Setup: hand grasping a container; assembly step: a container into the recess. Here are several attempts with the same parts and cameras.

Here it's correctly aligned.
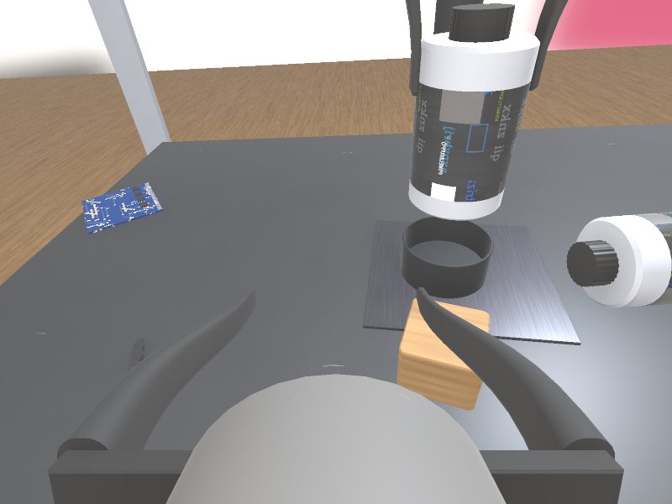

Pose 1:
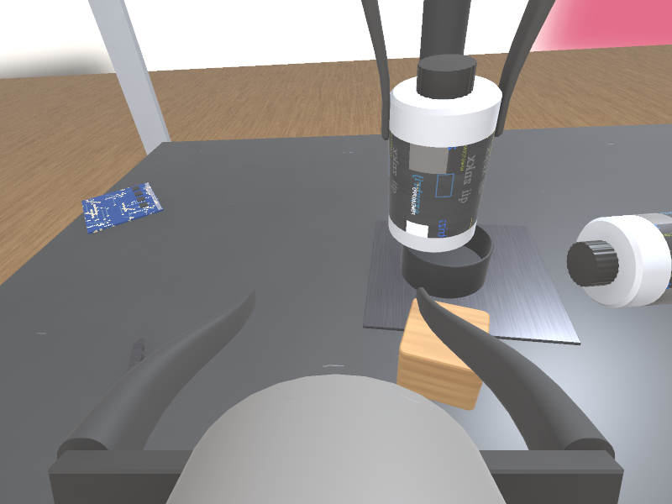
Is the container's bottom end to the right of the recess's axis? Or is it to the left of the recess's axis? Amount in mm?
Left, 11 mm
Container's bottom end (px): (430, 226)
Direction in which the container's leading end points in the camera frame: [0.09, 0.74, 0.67]
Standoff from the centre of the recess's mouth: 10 mm
